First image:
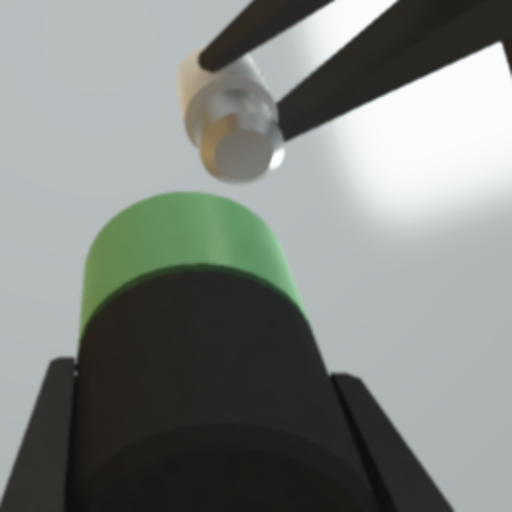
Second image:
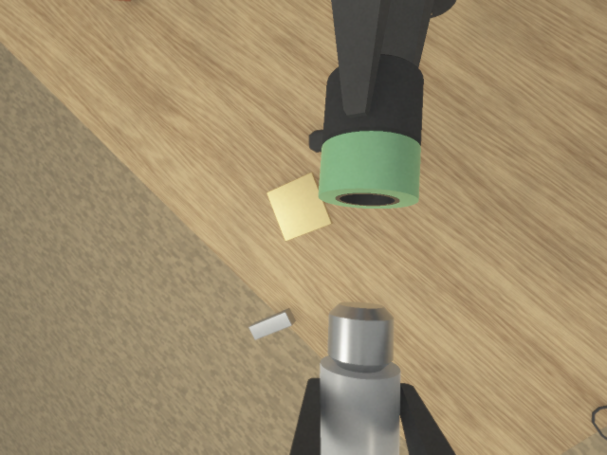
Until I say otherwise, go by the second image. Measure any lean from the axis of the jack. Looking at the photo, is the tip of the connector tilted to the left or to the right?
To the left.
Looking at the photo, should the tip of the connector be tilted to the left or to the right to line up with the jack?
To the right.
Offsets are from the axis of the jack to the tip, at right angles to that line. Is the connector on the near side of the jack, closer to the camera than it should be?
Yes
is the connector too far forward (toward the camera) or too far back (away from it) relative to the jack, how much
too far forward, 13.8 mm
